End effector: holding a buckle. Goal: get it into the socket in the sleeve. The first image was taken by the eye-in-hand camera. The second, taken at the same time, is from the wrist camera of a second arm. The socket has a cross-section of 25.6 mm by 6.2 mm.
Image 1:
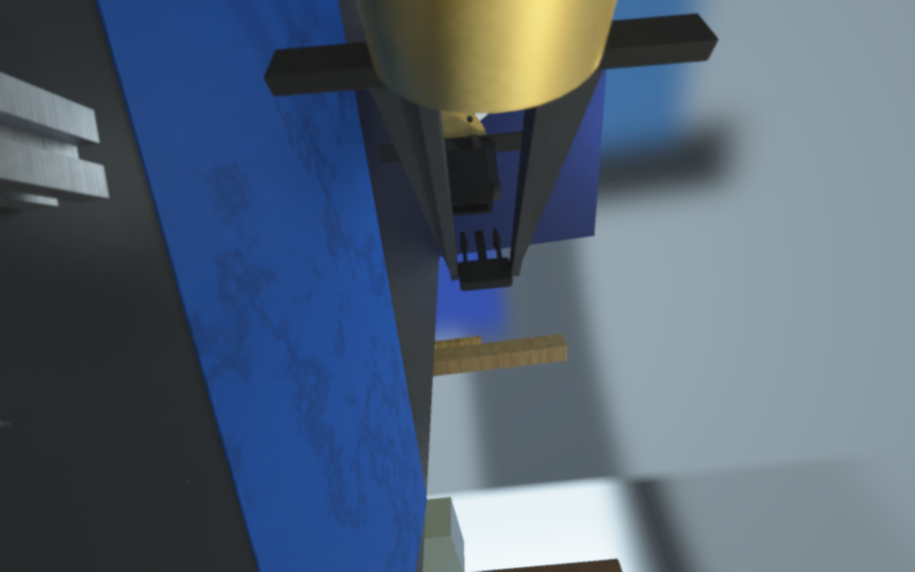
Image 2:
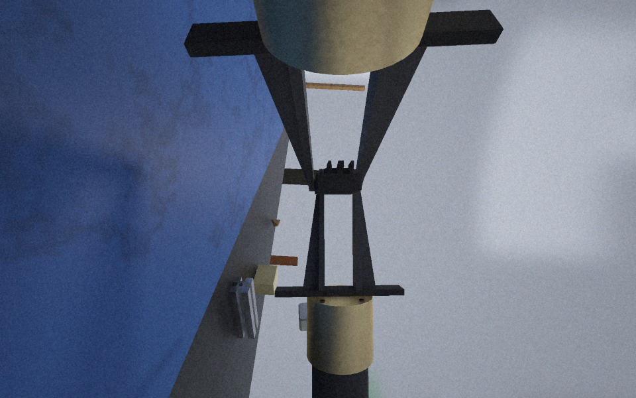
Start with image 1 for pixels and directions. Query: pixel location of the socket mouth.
[465, 208]
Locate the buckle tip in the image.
[478, 232]
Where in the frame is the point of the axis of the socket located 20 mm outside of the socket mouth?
[467, 237]
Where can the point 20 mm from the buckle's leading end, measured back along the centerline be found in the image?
[482, 257]
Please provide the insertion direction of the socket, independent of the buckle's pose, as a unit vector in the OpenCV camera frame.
[-0.05, -0.87, 0.49]
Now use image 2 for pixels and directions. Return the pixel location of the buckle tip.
[341, 163]
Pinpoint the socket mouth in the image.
[333, 187]
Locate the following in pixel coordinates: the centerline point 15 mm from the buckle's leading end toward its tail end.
[339, 168]
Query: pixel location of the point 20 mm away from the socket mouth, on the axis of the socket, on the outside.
[330, 189]
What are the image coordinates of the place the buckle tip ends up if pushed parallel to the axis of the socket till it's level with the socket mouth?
[341, 162]
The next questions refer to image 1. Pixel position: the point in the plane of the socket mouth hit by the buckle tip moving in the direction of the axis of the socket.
[478, 231]
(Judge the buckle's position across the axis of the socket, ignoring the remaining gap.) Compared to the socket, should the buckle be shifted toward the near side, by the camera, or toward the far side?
Toward the near side, 21.3 mm.
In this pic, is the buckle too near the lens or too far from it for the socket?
Too far
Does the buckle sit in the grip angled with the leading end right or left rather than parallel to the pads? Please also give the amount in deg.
2° left
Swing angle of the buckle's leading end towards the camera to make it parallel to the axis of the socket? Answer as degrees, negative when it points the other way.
8
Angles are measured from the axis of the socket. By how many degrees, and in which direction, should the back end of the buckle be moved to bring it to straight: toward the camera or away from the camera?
8°, away from the camera
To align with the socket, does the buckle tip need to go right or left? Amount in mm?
6.7 mm left
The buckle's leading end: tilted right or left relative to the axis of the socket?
Left
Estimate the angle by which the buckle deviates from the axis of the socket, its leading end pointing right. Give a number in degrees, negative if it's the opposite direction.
-2
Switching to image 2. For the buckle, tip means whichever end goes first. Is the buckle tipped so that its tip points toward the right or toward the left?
Its tip points toward the left.
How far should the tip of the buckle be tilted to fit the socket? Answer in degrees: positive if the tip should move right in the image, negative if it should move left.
+2°
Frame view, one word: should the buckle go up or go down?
down
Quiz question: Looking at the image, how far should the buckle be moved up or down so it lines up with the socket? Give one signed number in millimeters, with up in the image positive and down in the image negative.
-21.2 mm
